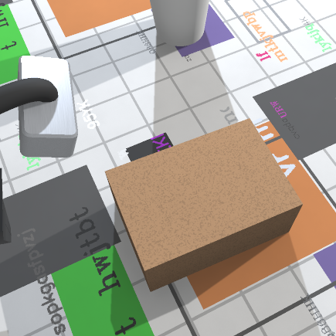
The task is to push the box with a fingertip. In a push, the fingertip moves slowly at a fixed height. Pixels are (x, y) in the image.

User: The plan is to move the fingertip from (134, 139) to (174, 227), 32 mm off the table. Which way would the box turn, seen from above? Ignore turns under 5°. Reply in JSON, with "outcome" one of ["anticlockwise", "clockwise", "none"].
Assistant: {"outcome": "anticlockwise"}
